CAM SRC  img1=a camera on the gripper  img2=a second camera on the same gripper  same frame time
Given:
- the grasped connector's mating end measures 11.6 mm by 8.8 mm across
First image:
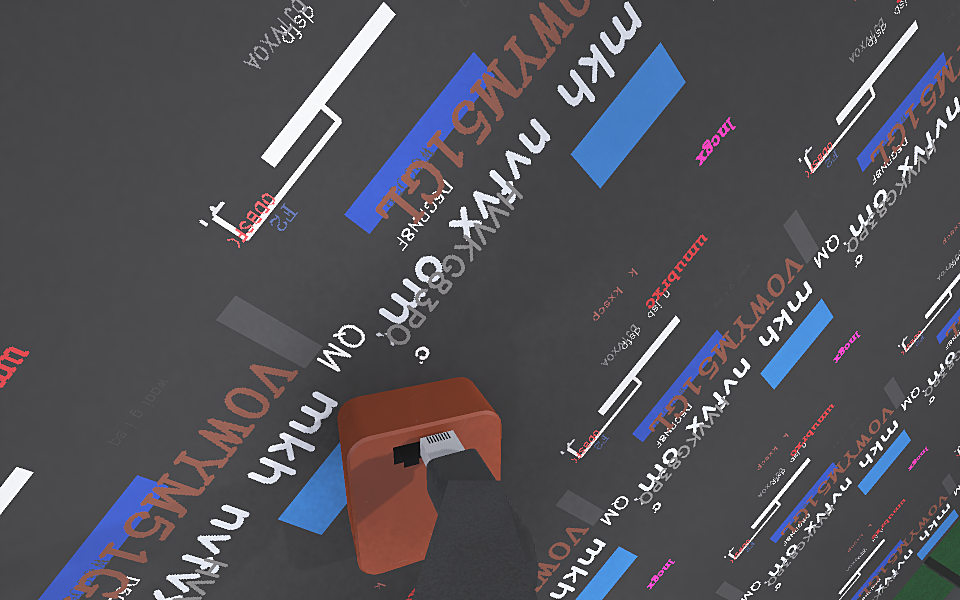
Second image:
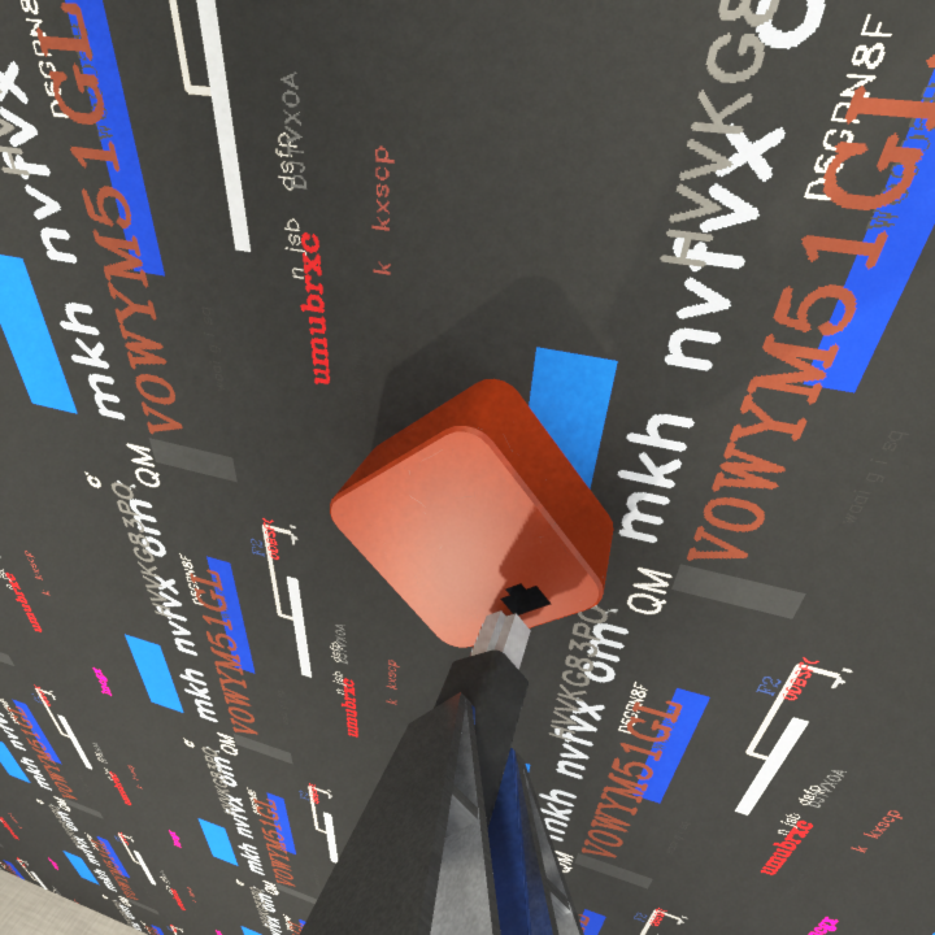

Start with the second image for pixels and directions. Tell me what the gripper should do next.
Shift the grasped connector 0.003 m right and 0.009 m toward the camera. Then slide it straight in.
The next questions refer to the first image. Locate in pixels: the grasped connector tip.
(436, 442)
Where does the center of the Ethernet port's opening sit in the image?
(411, 452)
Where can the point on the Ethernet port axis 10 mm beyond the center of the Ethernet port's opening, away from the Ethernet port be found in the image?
(418, 470)
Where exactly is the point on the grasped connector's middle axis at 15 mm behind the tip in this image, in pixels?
(452, 470)
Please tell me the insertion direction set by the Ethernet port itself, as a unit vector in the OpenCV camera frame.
[-0.37, -0.31, 0.88]
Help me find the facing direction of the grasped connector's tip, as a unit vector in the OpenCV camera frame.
[-0.39, -0.31, 0.87]
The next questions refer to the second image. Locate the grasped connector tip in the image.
(506, 626)
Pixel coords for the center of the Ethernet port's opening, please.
(525, 601)
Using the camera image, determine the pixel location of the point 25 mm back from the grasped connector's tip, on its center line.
(478, 707)
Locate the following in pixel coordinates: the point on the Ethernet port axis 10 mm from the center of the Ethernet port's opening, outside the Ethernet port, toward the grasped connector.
(516, 630)
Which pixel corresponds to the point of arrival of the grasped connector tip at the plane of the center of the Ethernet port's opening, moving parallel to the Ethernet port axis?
(508, 619)
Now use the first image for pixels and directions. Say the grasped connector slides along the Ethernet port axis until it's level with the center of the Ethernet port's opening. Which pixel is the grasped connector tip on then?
(434, 437)
